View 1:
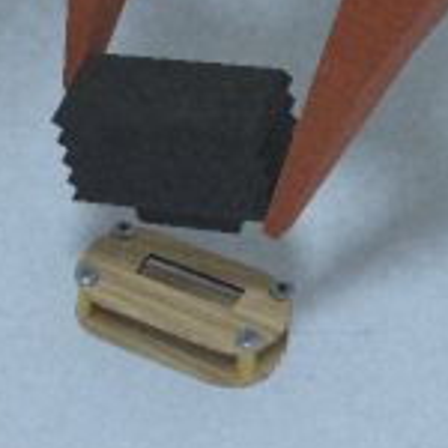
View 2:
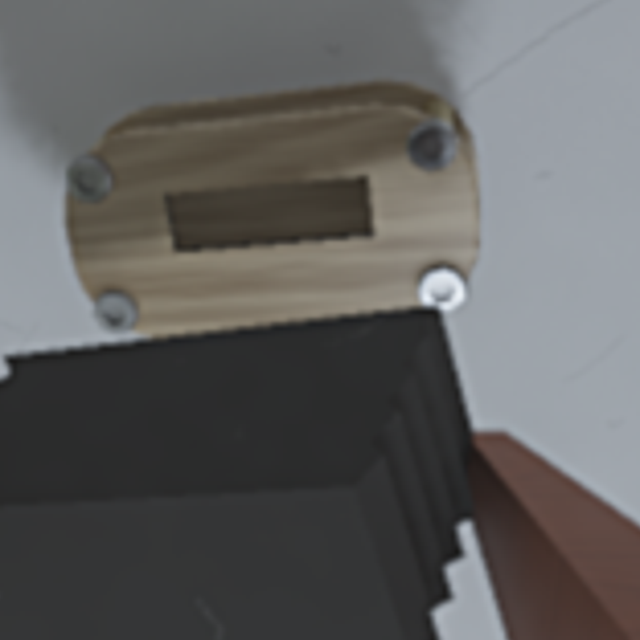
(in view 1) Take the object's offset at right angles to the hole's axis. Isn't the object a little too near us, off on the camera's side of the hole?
Yes
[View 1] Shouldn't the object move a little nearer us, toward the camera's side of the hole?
No
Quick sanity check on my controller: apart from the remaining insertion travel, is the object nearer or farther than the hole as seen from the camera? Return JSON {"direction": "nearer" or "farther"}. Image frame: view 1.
{"direction": "nearer"}
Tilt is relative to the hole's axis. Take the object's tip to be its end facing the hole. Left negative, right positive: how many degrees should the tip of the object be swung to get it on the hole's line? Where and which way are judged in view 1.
-12°
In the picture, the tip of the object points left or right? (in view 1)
right
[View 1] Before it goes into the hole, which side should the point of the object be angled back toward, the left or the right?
It should be angled back toward the left.
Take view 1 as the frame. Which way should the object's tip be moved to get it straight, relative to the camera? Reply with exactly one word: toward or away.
toward
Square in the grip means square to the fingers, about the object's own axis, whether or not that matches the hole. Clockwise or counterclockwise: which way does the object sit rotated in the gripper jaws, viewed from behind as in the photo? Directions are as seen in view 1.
Counterclockwise
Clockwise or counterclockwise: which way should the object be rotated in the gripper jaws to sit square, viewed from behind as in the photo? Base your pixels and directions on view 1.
Clockwise
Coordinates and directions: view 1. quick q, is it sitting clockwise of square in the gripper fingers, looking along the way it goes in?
no
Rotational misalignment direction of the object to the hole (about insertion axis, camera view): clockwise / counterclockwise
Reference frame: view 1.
counterclockwise
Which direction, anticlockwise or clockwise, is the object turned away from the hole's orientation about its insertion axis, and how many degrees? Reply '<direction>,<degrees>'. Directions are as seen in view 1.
anticlockwise,8
